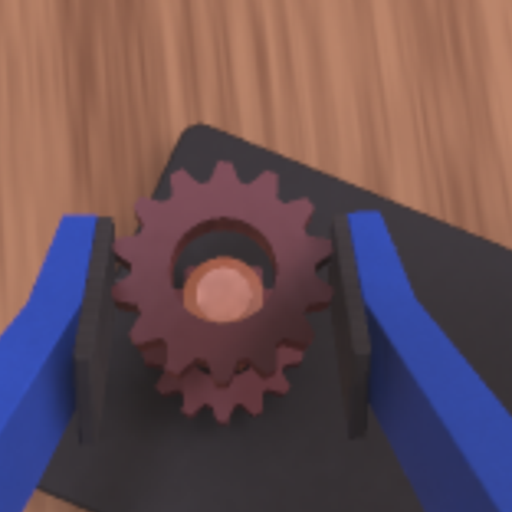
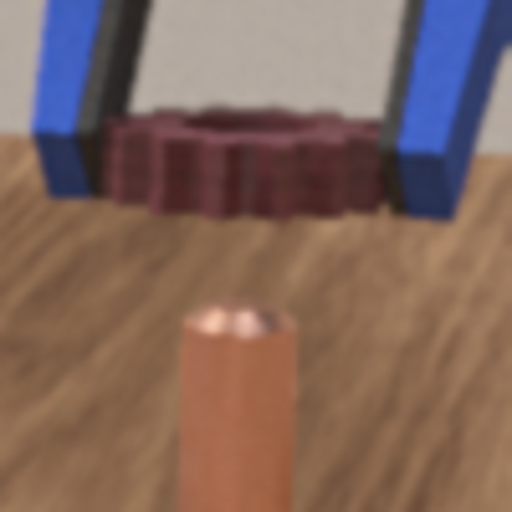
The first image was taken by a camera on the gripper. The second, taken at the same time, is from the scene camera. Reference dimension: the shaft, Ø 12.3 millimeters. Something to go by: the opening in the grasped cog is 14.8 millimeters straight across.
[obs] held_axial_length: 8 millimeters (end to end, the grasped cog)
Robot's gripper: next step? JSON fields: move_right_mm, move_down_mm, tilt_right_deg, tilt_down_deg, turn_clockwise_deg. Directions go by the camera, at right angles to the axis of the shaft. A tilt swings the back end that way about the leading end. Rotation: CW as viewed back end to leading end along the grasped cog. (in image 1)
{"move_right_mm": 0.0, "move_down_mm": 0.0, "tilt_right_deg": 0, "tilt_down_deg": 0, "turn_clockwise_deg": 0}

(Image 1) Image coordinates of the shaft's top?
(223, 294)

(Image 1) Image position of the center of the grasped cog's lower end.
(223, 280)

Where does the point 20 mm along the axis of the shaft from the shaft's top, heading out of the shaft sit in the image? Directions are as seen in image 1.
(223, 269)

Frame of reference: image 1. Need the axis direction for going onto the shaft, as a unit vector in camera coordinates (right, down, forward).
[-0.09, 0.27, 0.96]

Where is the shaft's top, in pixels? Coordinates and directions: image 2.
(241, 306)

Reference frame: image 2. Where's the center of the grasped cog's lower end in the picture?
(245, 200)

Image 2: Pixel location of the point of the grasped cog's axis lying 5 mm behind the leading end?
(247, 155)

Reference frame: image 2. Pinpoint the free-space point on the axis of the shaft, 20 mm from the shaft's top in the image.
(248, 126)

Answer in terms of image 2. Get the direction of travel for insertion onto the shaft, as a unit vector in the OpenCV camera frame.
[0.01, 0.98, 0.19]

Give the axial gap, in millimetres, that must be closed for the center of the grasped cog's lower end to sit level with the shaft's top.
11.8 mm

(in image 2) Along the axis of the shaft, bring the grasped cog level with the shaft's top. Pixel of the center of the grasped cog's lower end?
(241, 306)

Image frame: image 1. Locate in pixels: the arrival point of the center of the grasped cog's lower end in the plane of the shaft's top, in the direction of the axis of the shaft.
(223, 294)
